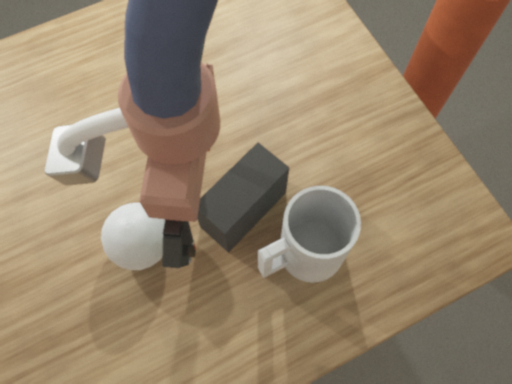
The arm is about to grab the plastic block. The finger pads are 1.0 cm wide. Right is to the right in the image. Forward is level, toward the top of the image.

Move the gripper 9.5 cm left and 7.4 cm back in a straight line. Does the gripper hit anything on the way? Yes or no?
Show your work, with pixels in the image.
Path of the gripper's tip: (198, 197) to (87, 274)
Height above the table: 8.2 cm to 8.2 cm
Nothing is in the way.
Answer: No
